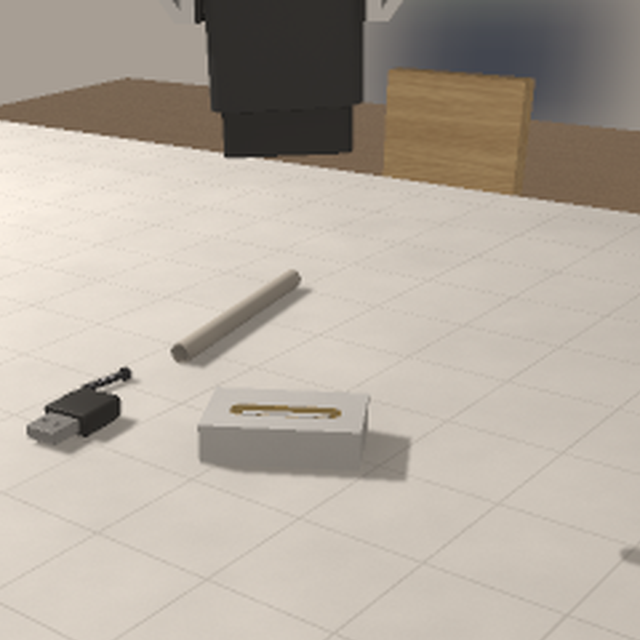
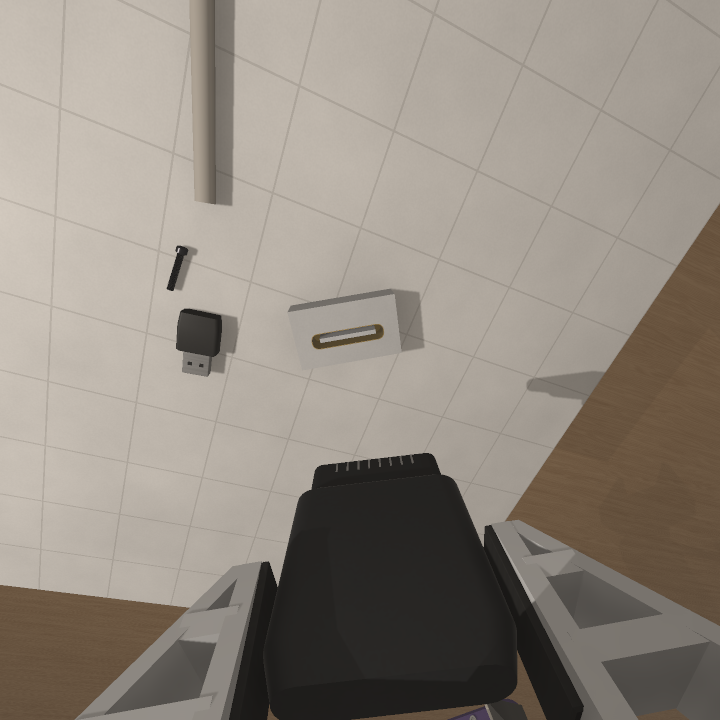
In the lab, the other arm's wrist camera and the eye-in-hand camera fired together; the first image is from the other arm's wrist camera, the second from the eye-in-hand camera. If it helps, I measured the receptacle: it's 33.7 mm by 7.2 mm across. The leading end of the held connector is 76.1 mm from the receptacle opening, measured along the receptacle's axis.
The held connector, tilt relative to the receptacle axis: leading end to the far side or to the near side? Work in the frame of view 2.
Far side
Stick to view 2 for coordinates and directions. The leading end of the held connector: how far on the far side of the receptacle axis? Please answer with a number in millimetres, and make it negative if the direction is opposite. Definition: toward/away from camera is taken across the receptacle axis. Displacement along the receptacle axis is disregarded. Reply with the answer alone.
12
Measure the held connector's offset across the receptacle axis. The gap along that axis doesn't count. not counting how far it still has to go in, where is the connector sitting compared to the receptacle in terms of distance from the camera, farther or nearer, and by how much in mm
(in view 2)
farther, 12 mm
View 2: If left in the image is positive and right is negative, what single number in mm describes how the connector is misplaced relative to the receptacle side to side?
-3 mm
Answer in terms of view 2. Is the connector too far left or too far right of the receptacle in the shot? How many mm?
Right, 3 mm
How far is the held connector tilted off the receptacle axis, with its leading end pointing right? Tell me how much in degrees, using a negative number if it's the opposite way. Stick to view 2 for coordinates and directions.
3.0
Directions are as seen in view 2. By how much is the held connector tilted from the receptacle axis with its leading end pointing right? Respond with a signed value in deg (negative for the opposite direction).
3.0
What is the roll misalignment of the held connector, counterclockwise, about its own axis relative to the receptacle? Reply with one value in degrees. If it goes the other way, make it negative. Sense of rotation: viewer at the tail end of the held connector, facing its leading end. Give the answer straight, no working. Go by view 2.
-2.5
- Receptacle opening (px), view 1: (285, 411)
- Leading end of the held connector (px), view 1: (288, 154)
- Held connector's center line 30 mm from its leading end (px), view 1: (283, 21)
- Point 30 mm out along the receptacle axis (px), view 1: (285, 314)
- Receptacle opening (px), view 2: (348, 336)
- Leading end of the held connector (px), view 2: (375, 468)
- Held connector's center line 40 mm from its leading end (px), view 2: (388, 626)
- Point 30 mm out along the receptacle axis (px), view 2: (350, 362)
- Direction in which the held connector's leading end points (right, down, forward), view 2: [-0.03, -0.31, 0.95]
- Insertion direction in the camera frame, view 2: [-0.10, -0.38, 0.92]
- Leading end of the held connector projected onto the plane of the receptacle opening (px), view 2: (357, 359)
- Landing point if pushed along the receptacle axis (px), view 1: (287, 428)
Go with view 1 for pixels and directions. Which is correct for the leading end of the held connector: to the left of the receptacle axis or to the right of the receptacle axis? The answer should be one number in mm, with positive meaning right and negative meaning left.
1
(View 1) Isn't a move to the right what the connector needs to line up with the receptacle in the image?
No
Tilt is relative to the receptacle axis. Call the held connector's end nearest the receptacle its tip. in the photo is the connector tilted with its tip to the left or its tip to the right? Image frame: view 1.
right
